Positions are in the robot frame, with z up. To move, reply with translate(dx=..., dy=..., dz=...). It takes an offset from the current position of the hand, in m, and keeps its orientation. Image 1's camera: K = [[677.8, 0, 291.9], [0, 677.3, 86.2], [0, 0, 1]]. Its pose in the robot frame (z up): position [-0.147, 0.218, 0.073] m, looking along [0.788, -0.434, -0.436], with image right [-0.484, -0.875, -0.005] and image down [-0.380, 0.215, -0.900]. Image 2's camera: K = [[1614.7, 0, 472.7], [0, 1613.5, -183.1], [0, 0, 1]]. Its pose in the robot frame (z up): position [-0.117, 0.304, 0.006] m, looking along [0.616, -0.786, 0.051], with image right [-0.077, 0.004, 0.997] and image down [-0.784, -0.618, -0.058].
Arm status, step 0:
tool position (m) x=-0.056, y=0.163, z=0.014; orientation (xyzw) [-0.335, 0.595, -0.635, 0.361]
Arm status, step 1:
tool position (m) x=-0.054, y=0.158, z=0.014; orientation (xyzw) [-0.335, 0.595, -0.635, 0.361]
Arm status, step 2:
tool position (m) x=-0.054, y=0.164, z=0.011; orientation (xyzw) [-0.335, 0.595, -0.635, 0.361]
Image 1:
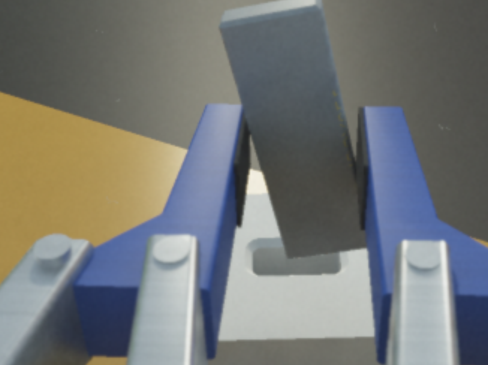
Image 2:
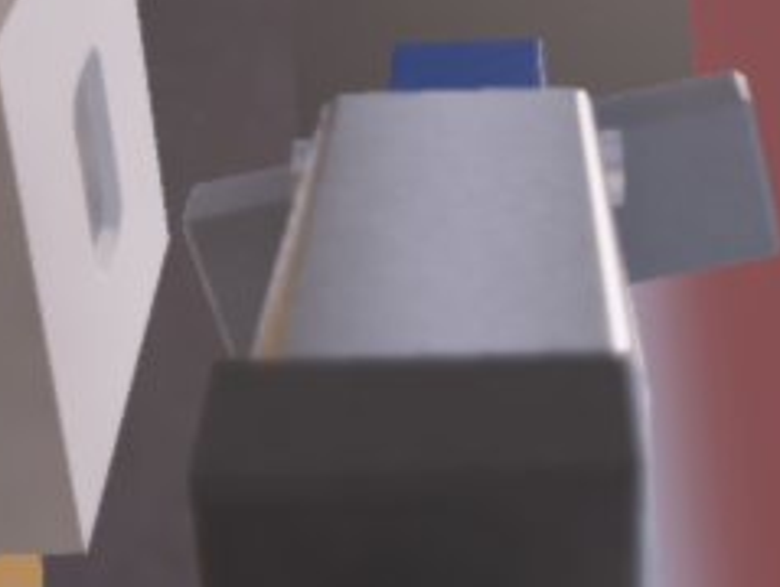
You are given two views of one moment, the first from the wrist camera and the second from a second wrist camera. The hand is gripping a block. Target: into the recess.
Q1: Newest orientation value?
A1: [-0.335, 0.595, -0.635, 0.361]

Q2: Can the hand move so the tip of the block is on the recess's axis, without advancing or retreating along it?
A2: translate(dx=0.011, dy=0.001, dz=0.001)
